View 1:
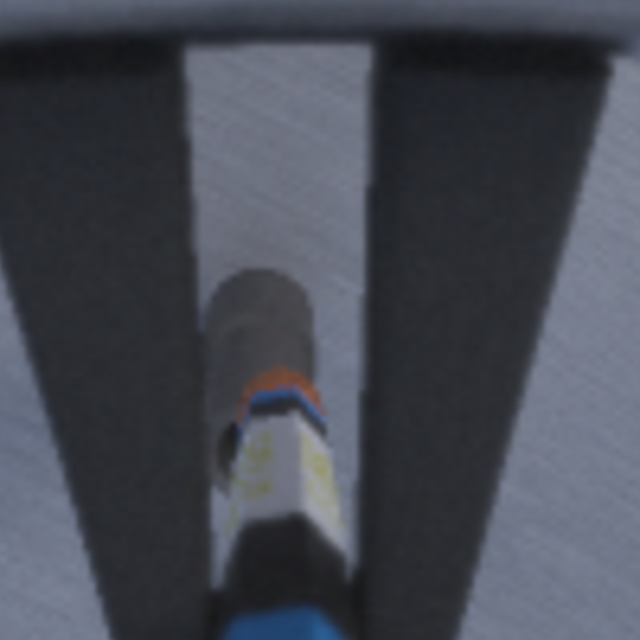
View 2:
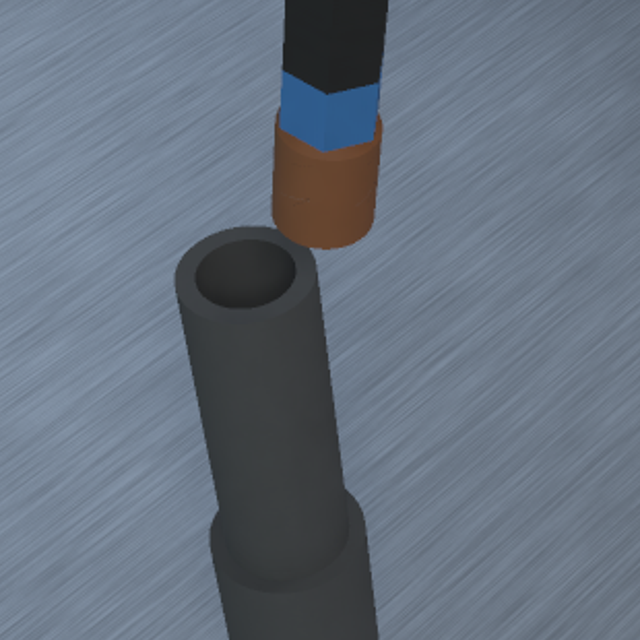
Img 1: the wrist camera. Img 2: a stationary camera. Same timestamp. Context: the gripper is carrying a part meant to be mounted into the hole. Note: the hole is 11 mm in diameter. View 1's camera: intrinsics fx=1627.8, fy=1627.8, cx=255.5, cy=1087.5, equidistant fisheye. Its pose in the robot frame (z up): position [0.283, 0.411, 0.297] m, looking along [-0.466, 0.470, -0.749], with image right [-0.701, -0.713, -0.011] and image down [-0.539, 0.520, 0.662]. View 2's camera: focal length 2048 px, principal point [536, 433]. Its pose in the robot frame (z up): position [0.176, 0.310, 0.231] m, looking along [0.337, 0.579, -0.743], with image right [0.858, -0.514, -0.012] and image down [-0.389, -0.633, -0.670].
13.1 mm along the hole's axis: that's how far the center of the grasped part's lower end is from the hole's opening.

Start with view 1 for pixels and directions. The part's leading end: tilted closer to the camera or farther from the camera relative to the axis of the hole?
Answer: farther
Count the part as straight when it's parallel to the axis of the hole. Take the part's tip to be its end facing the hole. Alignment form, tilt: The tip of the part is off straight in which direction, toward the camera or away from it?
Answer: The tip is off straight by 8° away from the camera.
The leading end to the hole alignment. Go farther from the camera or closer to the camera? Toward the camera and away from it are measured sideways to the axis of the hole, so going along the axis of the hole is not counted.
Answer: farther
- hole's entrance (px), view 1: [254, 453]
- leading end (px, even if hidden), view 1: [280, 406]
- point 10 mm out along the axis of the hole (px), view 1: [253, 476]
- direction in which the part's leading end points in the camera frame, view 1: [0.01, -0.55, 0.84]
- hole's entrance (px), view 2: [245, 273]
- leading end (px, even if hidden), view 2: [322, 219]
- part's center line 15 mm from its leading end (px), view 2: [330, 108]
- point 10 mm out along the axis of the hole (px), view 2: [234, 204]
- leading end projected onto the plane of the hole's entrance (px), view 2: [333, 311]
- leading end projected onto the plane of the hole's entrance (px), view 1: [280, 378]
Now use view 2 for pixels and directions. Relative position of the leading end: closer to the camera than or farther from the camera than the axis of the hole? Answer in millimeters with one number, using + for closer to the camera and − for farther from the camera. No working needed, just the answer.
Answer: 7.7
